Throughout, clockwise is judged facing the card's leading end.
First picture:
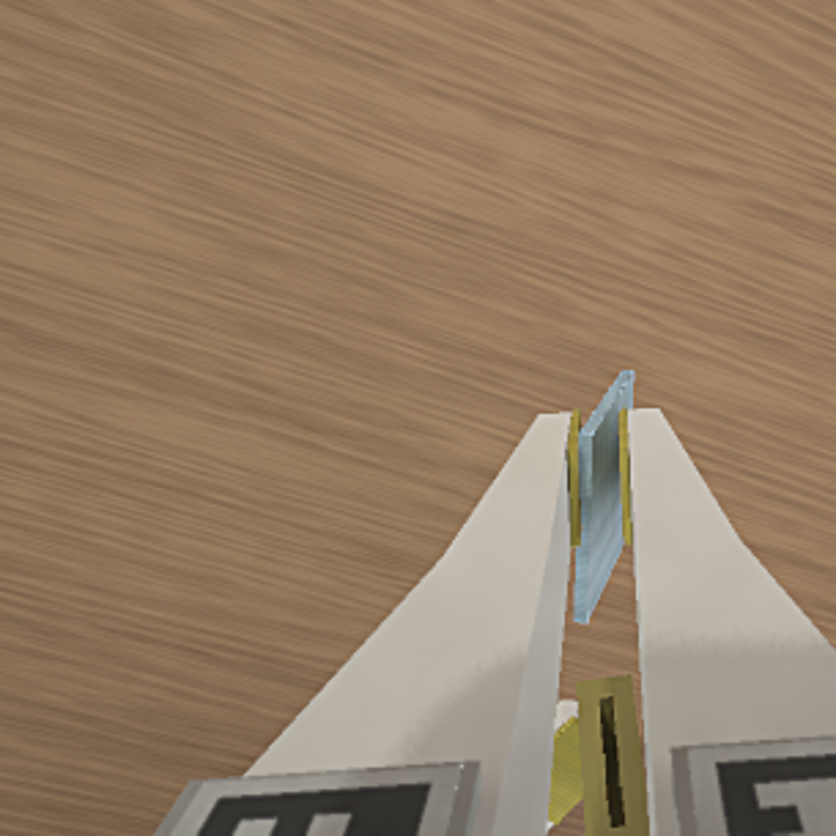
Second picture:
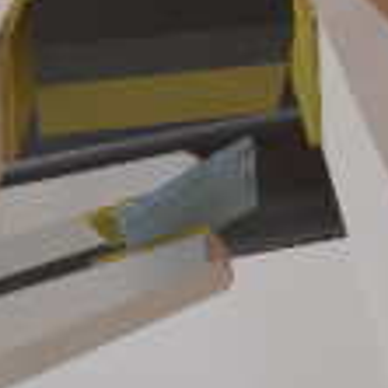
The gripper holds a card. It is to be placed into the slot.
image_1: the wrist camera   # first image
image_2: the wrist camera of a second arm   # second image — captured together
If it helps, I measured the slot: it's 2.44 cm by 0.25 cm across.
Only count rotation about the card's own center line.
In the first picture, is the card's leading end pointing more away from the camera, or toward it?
Away
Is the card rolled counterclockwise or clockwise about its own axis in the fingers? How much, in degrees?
17 degrees counterclockwise
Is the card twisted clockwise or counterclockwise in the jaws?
Counterclockwise
